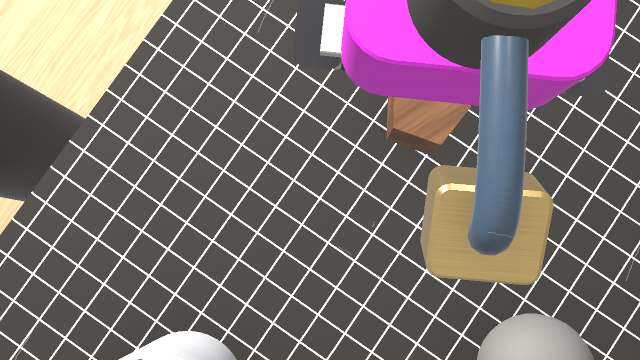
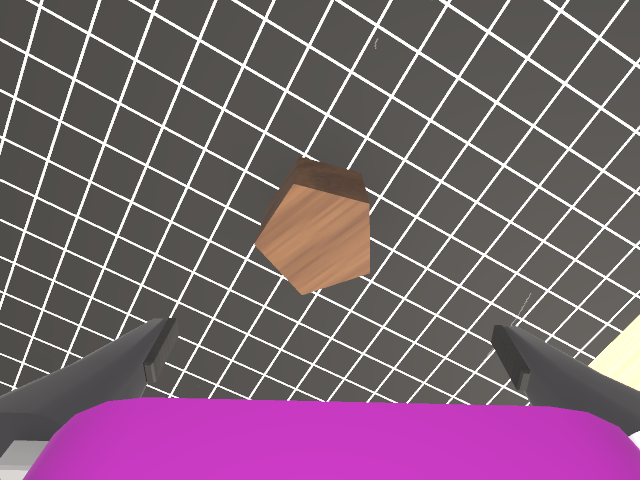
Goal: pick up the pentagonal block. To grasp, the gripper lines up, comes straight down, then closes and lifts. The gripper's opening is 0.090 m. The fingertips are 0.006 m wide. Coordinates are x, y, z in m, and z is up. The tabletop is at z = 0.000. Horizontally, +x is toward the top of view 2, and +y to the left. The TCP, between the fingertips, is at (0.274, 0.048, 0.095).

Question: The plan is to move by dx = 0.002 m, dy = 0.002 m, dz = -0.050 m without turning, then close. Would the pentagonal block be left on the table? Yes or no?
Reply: Yes
